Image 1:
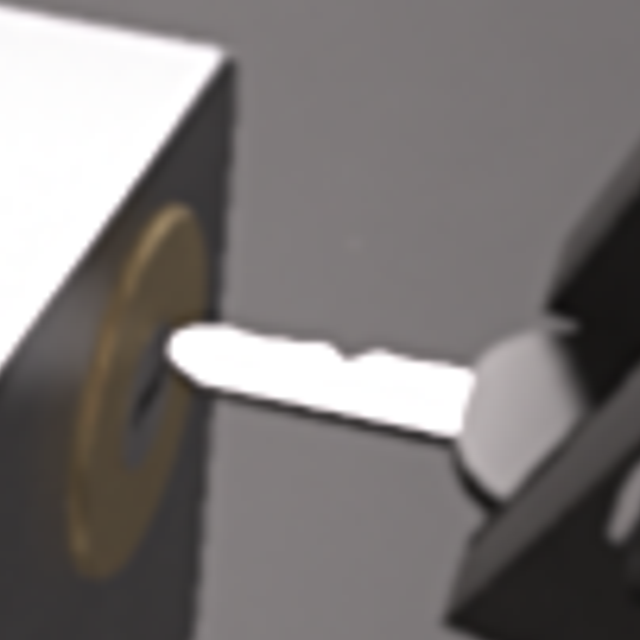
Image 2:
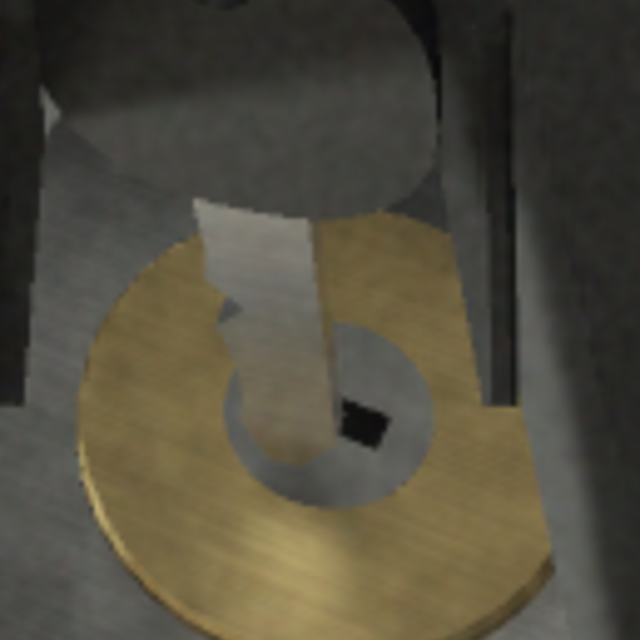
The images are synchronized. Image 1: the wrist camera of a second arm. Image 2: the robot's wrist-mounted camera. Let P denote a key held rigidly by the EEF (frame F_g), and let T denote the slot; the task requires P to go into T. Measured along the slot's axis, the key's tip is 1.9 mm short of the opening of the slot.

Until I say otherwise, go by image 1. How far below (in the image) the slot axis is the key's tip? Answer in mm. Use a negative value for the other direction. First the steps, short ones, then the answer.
Leading end at (175, 352), slot at (148, 395)
Gap along the axis ≈ 1.9 mm
Pushed straight in, it lands at (153, 346)
Its miss has a component of 48.2 px toward the top of the picture
Scale that way ≈ 12.4 px/mm
Offset = 48.2 / 12.4 = 3.9 mm
=> -3.9
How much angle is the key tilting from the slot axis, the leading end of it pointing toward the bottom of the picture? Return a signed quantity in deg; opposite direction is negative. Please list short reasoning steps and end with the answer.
Leading end at (175, 352)
20 mm back along its center line: (422, 403)
If it were straight, that would be at (420, 408)
The difference has a component of 5.2 px toward the top of the picture
At about 12.86 px/mm, that's 5.2 / 12.86 = 0.4 mm
Its back end leans asin(0.4 / 20) = 1° that way, so its leading end points toward the bottom of the picture
=> 1
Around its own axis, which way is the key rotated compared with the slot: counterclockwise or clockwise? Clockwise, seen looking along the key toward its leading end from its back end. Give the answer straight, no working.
counterclockwise
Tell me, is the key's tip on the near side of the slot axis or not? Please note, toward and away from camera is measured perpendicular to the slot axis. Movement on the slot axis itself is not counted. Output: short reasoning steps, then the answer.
Image 1: leading end at (175, 352), slot at (148, 395)
Image 2: leading end at (289, 448), slot at (328, 412)
Let g be the gap along the axis, d the offset away from image 1's camera, and s the offset downward in image 1
s ≈ -3.9 mm
In image 1 it looks 1.3 mm out along the axis: 0.97 g + 0.24 d = 1.3
In image 2 it looks -1.9 mm out along the axis: 0.56 g + 0.72 d + 0.41 s = -1.9
Solving: g = 1.8 mm, d = -1.8 mm
=> yes
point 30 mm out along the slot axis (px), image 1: (515, 481)
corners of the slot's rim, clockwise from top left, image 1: (163, 359), (161, 384), (133, 431), (134, 406)
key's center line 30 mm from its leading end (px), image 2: (239, 100)
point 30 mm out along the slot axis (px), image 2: (303, 75)
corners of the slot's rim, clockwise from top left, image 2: (280, 373), (392, 417), (377, 451), (265, 407)
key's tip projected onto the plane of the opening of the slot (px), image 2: (291, 467)
